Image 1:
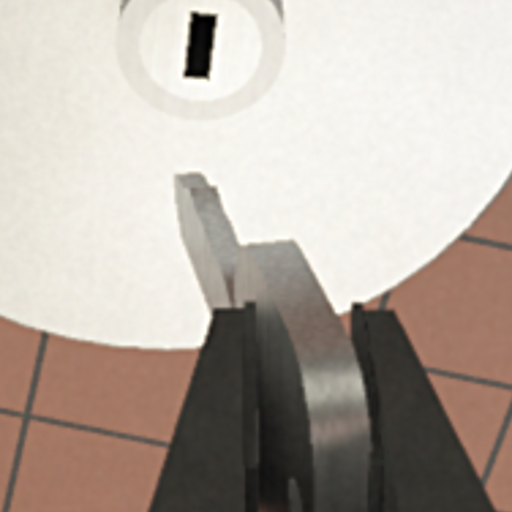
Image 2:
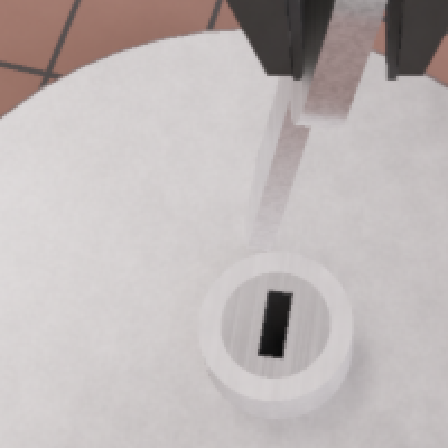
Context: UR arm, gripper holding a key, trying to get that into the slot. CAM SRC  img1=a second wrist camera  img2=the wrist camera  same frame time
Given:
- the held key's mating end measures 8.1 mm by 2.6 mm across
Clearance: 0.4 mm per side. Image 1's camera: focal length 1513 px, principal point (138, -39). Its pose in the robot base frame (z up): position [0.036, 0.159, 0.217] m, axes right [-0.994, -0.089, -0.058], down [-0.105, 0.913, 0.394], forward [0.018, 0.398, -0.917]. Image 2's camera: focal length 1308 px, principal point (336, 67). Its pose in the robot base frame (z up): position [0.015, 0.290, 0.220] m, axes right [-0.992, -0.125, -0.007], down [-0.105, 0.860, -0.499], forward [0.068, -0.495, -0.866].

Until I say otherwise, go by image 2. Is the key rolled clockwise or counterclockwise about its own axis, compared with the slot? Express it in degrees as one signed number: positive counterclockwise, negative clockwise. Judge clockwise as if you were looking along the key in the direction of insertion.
7.0
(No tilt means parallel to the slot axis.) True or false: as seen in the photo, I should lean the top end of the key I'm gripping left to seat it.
True
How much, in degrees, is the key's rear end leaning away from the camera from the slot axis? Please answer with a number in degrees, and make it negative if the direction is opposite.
5.6
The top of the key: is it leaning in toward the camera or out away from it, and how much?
Out away from the camera, 5.6 degrees
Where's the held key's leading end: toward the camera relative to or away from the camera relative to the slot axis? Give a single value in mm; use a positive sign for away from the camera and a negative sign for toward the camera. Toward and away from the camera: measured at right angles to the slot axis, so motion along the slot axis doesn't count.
0.2
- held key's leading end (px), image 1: (186, 183)
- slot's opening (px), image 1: (200, 46)
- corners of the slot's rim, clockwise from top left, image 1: (189, 10), (218, 13), (210, 81), (182, 78)
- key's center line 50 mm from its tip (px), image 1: (315, 487)
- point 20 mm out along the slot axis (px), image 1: (196, 132)
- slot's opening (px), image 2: (275, 324)
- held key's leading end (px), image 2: (255, 230)
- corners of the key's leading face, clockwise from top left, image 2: (244, 219), (268, 221), (267, 241), (243, 239)
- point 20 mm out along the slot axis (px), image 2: (267, 266)
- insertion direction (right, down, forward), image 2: [0.01, 0.50, 0.87]
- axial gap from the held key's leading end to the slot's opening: 30.3 mm
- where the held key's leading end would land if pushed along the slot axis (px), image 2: (270, 323)
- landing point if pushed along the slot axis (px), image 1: (194, 45)
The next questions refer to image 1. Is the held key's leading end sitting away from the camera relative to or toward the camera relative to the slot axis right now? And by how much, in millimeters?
0.0 mm
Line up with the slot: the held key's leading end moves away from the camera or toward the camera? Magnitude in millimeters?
0.0 mm
